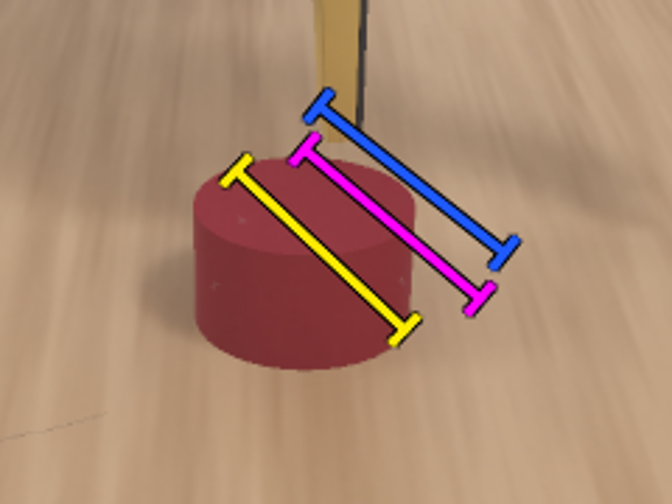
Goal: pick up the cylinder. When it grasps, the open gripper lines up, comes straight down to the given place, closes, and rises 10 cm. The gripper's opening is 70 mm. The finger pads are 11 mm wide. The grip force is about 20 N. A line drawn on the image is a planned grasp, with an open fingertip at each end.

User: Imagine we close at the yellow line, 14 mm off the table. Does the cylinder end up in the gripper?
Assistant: Yes
